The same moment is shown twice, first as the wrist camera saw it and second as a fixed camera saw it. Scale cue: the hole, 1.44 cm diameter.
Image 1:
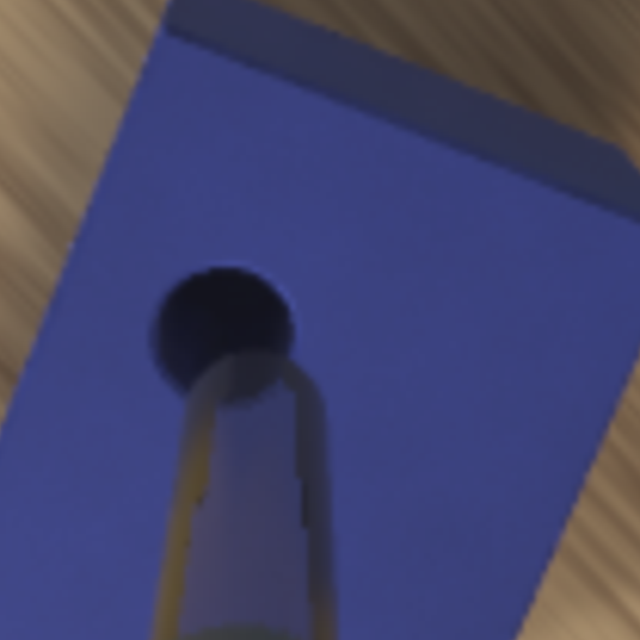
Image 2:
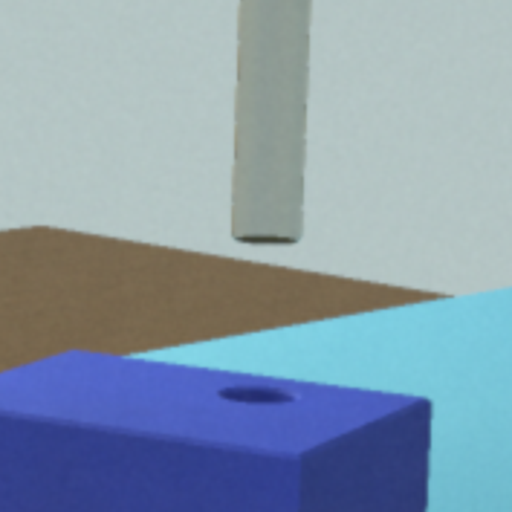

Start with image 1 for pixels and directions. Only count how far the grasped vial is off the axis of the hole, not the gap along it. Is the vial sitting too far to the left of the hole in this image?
No
